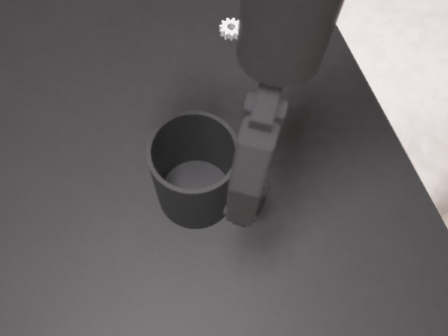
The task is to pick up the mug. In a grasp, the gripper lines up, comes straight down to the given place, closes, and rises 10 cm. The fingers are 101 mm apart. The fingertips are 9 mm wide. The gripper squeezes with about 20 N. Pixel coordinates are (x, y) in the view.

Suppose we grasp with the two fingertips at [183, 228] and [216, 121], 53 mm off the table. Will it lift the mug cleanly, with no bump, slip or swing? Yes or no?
Yes
